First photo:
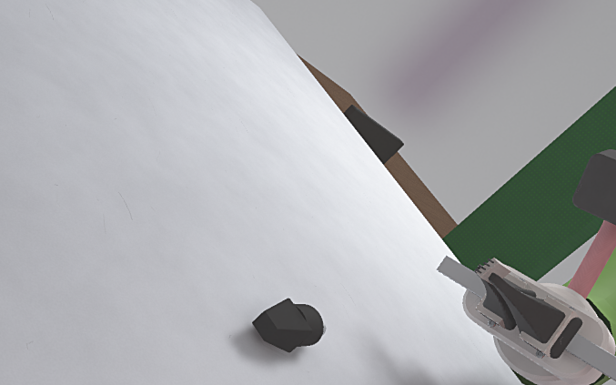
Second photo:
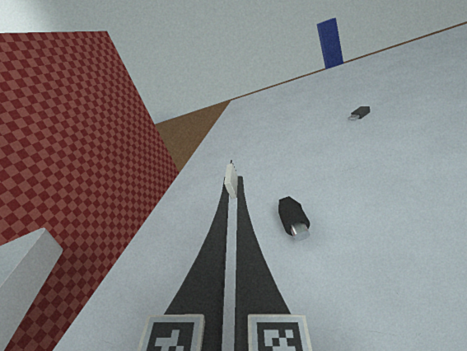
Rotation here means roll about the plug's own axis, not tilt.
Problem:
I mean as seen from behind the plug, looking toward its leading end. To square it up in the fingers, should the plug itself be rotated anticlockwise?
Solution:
No
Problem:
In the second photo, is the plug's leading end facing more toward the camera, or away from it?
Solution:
Away
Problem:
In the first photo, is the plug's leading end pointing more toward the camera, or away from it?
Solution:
Toward
